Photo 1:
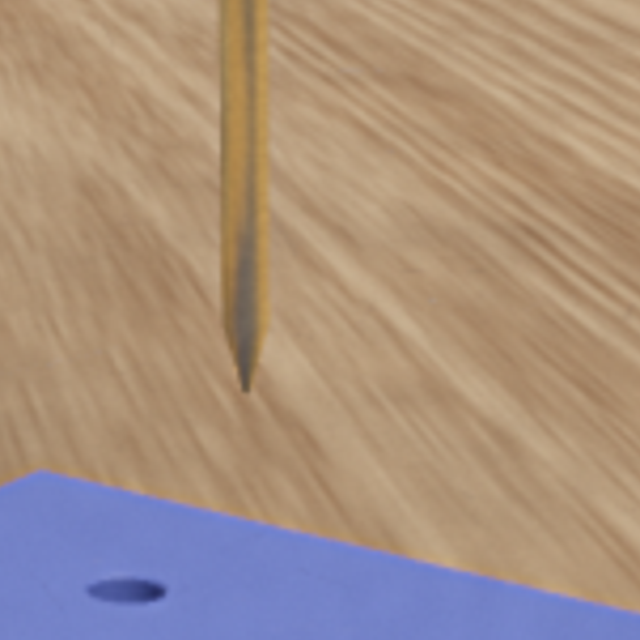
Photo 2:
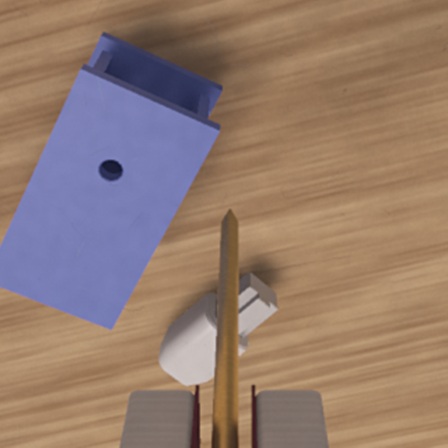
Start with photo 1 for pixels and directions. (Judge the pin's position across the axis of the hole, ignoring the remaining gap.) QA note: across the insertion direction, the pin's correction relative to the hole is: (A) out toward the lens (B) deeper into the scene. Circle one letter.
A

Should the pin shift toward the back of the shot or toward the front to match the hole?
Toward the front

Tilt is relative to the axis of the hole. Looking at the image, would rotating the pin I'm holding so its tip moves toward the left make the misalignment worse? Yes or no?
No

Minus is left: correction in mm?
-8.9 mm

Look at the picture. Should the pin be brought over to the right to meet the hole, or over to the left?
left

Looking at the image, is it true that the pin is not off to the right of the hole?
No
